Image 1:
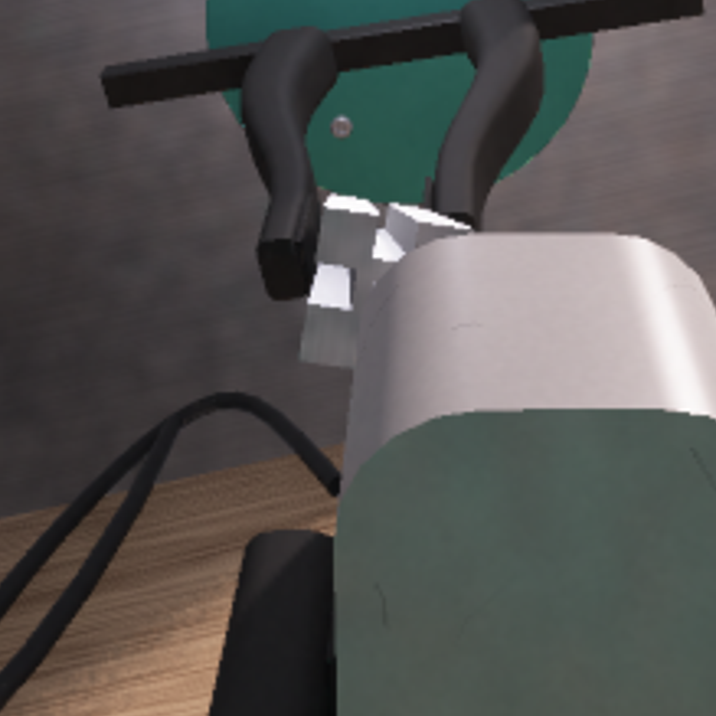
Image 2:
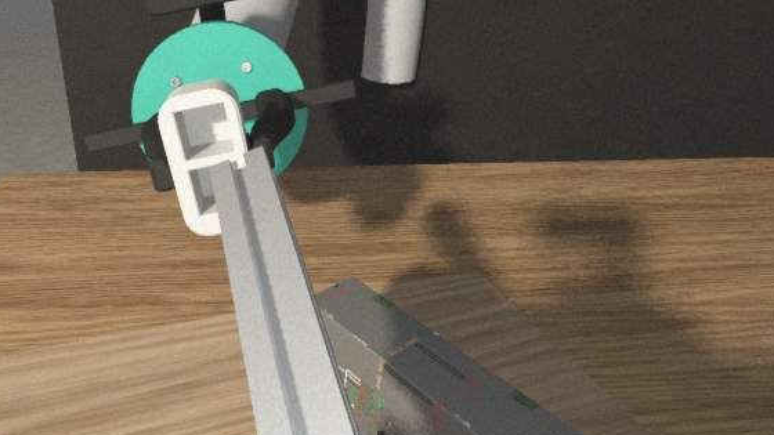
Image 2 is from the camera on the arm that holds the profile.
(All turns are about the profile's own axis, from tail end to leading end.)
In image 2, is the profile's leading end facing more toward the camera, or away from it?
away
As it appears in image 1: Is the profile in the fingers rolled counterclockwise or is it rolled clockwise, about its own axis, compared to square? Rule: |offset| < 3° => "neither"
clockwise
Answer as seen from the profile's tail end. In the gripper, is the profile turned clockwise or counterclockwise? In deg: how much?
18° counterclockwise
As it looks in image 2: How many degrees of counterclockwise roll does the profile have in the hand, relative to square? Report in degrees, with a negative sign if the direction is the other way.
18
